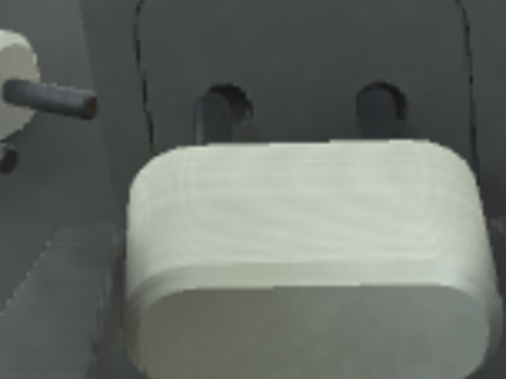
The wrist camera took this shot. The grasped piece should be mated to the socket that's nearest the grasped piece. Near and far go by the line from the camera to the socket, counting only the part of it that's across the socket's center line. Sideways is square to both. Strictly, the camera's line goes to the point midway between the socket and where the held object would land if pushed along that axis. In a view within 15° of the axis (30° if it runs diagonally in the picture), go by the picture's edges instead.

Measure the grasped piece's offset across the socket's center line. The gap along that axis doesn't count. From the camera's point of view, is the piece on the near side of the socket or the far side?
The near side.
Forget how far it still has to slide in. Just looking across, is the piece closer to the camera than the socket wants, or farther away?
closer
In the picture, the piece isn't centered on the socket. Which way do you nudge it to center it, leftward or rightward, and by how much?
Rightward, 1.2 mm
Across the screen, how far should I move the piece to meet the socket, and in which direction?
1.2 mm to the right
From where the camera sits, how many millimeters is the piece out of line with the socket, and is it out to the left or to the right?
1.2 mm, to the left
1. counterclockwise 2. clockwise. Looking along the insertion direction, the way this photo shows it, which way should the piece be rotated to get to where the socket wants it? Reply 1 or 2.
1
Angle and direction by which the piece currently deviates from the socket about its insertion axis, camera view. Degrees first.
7.2° clockwise
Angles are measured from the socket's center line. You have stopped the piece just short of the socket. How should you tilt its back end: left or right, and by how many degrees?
Left, 18.0°
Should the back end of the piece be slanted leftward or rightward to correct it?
It should be slanted leftward.
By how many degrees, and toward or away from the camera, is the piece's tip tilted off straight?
2.0 degrees, toward the camera.
